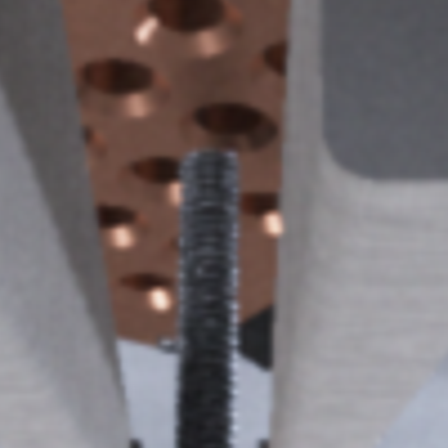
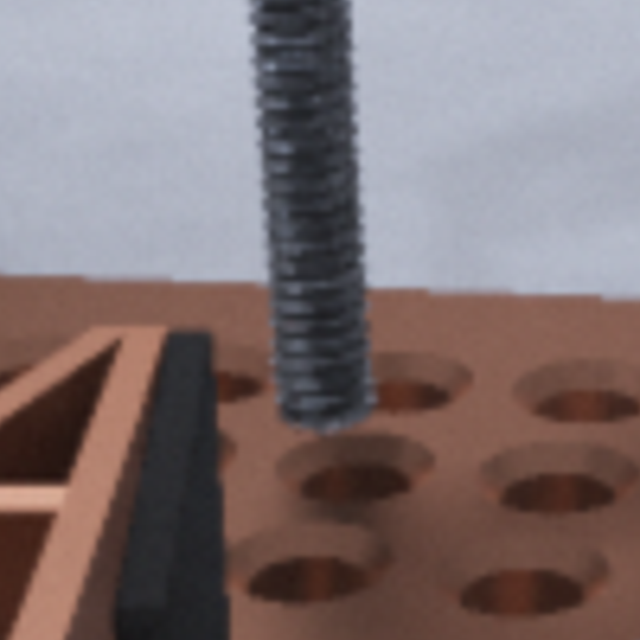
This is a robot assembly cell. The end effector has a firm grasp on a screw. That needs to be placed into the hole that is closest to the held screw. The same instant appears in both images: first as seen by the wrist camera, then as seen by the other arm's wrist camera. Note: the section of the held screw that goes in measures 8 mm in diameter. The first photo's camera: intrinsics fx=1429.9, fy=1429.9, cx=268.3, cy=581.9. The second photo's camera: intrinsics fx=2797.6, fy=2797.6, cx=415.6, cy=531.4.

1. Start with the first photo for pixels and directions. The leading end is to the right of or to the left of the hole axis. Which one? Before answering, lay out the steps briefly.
Leading end at (210, 162), hole at (227, 130)
Gap along the axis ≈ 3.9 mm
Pushed straight in, it lands at (210, 135)
Its miss has a component of 17.3 px left
Scale that way ≈ 7.64 px/mm
Offset = 17.3 / 7.64 = 2.3 mm
=> left
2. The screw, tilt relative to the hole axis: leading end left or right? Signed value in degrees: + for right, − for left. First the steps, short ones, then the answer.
Leading end at (210, 162)
30 mm back along its center line: (206, 377)
If it were straight, that would be at (207, 377)
The difference has a component of 0.5 px left
At about 7.94 px/mm, that's 0.5 / 7.94 = 0.1 mm
Its tail end leans asin(0.1 / 30) = 0° that way
=> 0
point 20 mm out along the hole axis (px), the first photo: (226, 271)
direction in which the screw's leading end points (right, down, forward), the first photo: [0.00, -0.97, 0.23]
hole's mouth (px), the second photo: (354, 466)
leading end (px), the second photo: (325, 414)
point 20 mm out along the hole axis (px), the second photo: (340, 230)
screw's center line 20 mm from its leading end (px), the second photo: (310, 175)
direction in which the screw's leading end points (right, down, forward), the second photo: [0.04, 0.89, 0.46]
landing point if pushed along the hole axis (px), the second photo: (328, 458)
